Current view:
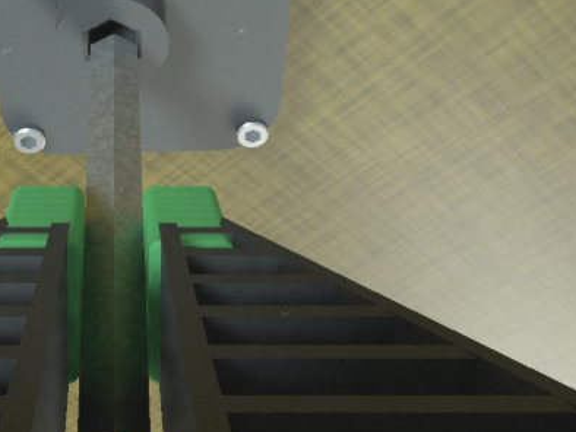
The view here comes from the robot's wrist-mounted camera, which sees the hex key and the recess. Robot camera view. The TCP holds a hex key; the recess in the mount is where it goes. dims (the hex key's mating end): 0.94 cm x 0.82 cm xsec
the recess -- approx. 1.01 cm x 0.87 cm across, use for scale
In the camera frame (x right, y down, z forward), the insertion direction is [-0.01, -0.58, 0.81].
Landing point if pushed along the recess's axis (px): (113, 48)
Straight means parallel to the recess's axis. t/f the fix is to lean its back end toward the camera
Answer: false
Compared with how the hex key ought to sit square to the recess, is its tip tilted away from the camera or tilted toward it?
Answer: Away from the camera
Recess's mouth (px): (111, 45)
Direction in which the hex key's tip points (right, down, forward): [0.00, -0.55, 0.83]
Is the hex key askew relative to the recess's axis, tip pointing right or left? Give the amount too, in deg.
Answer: 0.6° right
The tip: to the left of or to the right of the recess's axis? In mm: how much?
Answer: 0.4 mm right
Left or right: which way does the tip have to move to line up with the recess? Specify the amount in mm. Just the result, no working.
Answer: 0.4 mm left
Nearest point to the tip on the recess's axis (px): (111, 51)
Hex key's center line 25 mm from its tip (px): (114, 145)
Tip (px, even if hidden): (114, 54)
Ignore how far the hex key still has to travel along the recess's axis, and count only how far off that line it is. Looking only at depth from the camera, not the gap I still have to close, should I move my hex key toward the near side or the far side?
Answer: Toward the near side.
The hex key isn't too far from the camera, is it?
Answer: Yes, it is.
